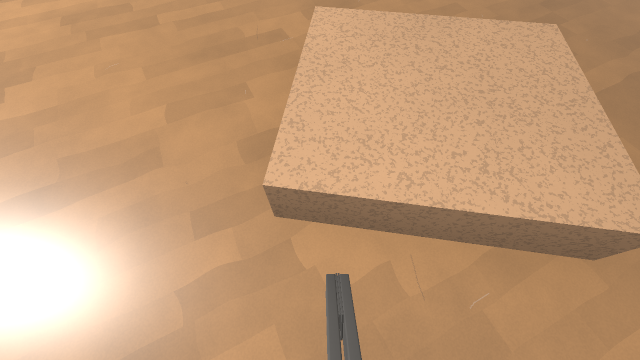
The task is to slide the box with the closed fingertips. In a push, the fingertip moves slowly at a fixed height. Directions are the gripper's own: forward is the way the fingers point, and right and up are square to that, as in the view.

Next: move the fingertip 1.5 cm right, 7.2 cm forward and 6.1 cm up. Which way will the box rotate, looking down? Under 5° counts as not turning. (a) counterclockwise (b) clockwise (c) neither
b

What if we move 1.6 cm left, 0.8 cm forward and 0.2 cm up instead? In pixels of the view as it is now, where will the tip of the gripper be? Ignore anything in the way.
(296, 268)
